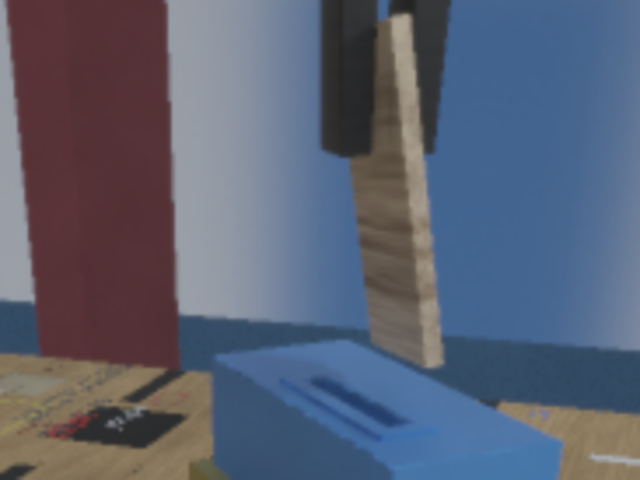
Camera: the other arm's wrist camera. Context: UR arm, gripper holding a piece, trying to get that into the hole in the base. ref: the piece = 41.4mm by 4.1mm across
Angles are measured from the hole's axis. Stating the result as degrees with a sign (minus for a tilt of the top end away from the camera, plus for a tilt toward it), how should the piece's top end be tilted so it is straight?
+2°
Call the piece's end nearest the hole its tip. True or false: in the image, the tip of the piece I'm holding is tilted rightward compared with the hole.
True
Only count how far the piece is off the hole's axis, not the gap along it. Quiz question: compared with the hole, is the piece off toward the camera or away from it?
Away from it
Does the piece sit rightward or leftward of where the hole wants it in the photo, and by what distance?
Rightward, 11.5 mm
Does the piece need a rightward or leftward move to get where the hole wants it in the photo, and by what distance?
Leftward, 11.5 mm
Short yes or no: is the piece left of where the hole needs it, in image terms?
No
